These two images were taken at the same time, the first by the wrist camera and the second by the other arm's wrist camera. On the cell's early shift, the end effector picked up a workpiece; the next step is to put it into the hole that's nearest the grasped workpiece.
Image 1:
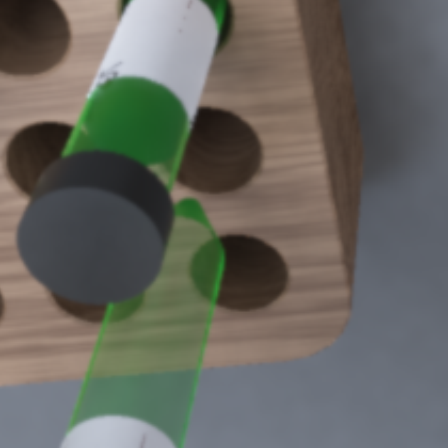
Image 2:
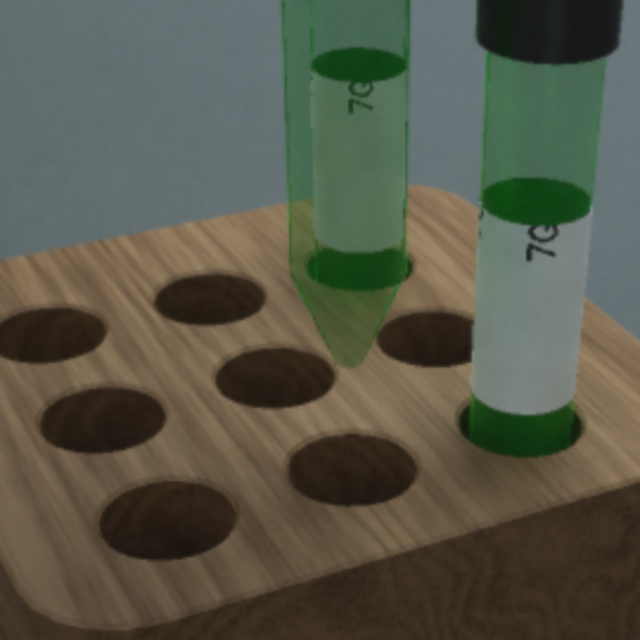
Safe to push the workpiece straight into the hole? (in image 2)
Yes. It's lined up and straight, so guide it straight in.

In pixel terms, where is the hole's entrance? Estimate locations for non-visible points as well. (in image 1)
(209, 153)

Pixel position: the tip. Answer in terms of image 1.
(189, 206)

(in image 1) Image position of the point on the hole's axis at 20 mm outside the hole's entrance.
(181, 258)

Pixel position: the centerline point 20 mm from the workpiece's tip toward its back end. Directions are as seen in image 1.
(157, 325)

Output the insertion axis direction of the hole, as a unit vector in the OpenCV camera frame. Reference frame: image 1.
[-0.02, -0.55, 0.84]

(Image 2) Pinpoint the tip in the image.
(348, 361)

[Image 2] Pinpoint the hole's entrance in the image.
(352, 466)

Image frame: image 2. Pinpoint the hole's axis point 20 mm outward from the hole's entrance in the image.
(350, 267)

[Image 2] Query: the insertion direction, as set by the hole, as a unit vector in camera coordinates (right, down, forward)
[-0.02, 0.79, 0.61]

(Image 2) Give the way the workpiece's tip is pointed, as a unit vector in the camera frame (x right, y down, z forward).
[-0.02, 0.79, 0.61]

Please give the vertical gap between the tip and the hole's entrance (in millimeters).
10.7

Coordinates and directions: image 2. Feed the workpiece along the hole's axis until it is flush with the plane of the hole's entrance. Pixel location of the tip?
(349, 462)

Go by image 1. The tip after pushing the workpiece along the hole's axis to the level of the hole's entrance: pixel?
(204, 153)
